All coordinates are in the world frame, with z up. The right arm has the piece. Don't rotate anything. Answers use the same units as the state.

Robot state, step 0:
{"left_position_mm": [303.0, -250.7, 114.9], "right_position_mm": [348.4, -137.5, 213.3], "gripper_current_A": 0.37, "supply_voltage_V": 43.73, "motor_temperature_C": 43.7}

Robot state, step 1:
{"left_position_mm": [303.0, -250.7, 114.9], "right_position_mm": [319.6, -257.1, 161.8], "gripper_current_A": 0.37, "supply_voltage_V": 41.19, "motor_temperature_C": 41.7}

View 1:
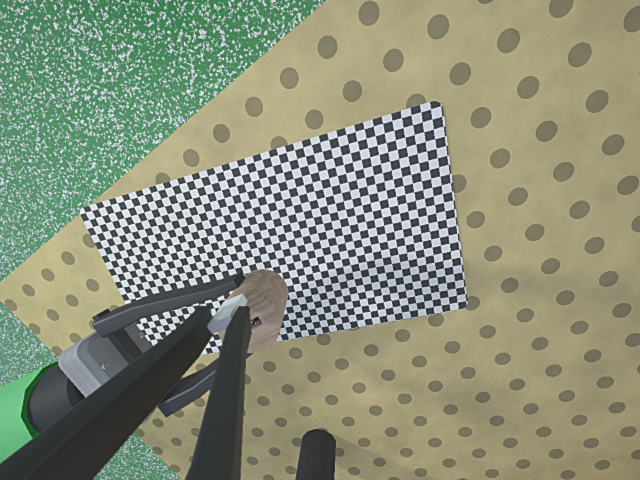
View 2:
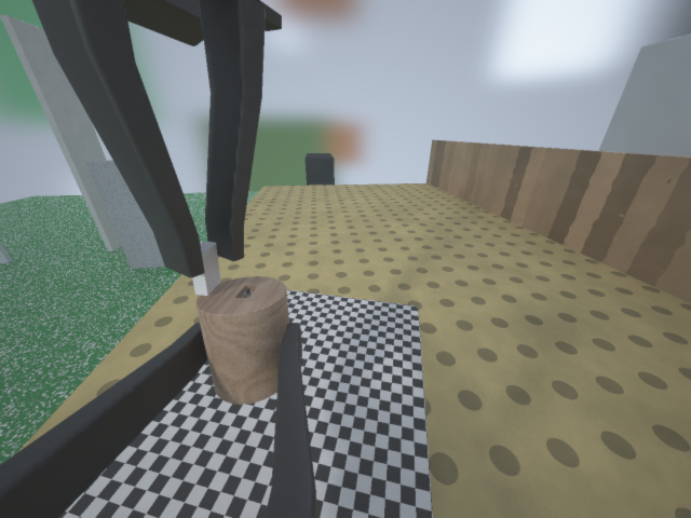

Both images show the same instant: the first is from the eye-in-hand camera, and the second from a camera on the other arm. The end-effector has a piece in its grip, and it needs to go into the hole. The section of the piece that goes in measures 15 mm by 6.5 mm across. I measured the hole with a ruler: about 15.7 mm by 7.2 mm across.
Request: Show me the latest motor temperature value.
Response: 41.7 C
